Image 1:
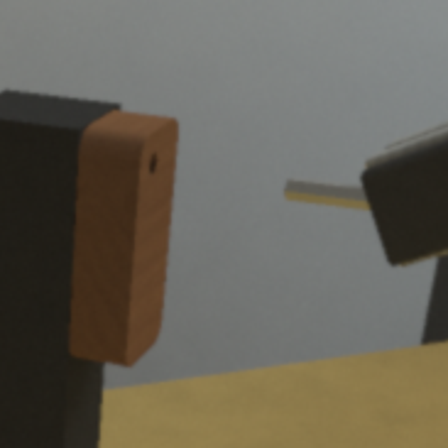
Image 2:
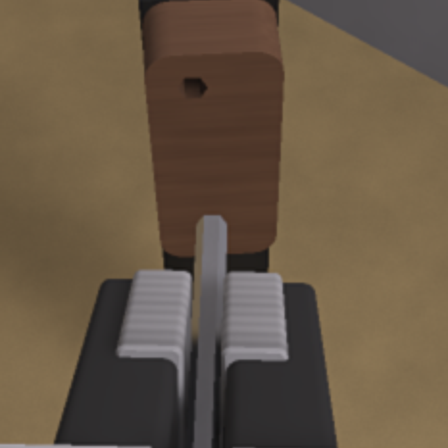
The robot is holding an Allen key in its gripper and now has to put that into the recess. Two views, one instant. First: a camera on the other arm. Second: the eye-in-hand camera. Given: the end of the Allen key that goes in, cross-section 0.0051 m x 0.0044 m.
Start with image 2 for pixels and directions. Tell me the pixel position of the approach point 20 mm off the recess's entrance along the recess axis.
[198, 168]
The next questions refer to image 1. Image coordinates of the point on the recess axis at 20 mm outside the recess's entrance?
[237, 176]
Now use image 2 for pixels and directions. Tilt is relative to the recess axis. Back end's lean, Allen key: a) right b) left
b
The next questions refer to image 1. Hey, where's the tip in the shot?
[287, 188]
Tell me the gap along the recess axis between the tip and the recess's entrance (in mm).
31
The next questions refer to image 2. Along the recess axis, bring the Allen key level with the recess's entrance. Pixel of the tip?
[201, 94]
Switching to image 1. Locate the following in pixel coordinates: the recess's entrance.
[153, 164]
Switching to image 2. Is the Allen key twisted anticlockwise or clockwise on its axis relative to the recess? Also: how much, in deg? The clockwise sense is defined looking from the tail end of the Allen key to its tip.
1.1° clockwise
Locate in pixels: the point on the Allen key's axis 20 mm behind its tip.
[208, 316]
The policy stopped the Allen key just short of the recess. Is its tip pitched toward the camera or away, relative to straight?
Its tip is pitched away from the camera.
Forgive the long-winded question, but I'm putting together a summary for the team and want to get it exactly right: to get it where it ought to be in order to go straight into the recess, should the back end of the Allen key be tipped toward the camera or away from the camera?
Away
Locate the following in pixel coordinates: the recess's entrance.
[192, 88]
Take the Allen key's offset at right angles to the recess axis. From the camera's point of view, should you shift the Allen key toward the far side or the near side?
The near side
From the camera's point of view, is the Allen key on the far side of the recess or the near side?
The far side
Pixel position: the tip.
[211, 222]
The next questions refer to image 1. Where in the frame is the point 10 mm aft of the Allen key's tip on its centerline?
[331, 193]
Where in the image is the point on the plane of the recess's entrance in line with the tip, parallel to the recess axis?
[155, 169]
